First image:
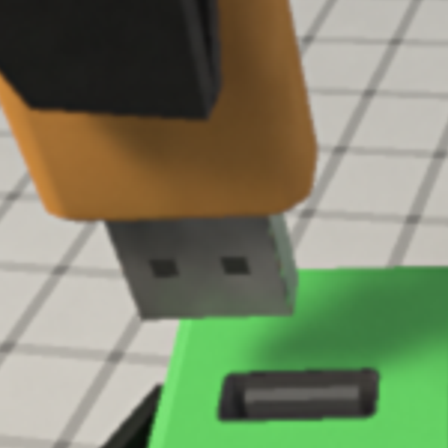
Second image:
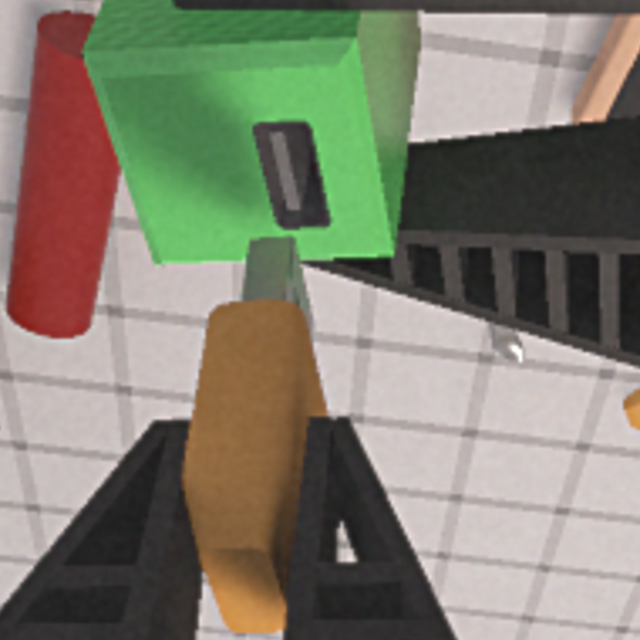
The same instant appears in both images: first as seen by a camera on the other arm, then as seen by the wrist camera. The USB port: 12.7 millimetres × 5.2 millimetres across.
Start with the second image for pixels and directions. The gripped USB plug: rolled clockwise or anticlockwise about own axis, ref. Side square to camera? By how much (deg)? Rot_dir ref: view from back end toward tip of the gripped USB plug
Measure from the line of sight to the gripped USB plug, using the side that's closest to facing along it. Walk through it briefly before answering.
Across its tip, its midline runs from [260, 283] to [305, 280]
Square to the camera, that would run from [260, 278] to [305, 284]
So it's rolled about 15° anticlockwise
Answer: 15° anticlockwise
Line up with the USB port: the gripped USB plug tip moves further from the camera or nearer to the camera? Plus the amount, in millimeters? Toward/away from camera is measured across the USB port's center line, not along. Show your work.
The second image: tip at [283, 281], USB port at [293, 176]
The first image: tip at [221, 300], USB port at [299, 395]
Let g be the gap along the axis, d the offset away from the second image's camera, and s the offset to the right in the second image
s ≈ 1.1 mm
In the second image it looks 10.1 mm out along the axis: 0.63 g + 0.78 d = 10.1
In the first image it looks -4.5 mm across the axis (right is positive): -0.83 d - 0.55 s = -4.5
Solving: g = 10.2 mm, d = 4.7 mm
Answer: 4.7 mm nearer
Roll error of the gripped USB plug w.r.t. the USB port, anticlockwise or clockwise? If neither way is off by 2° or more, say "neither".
neither
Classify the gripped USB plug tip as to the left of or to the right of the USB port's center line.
right
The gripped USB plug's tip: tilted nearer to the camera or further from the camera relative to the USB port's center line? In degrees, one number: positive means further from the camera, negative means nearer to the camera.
0
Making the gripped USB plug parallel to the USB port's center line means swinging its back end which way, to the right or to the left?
left
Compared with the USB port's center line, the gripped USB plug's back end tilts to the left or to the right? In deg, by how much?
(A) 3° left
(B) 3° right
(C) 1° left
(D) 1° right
B
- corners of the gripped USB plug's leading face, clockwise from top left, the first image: [150, 282], [300, 277], [294, 318], [139, 323]
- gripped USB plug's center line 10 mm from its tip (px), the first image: [191, 202]
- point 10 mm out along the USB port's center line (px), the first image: [281, 307]
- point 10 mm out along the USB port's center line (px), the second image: [279, 241]
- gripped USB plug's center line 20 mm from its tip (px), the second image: [264, 436]
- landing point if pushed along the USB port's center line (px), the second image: [296, 213]
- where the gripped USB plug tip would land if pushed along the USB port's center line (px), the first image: [243, 392]
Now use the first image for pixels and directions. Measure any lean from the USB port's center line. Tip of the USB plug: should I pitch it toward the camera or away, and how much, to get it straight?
Toward, 3°
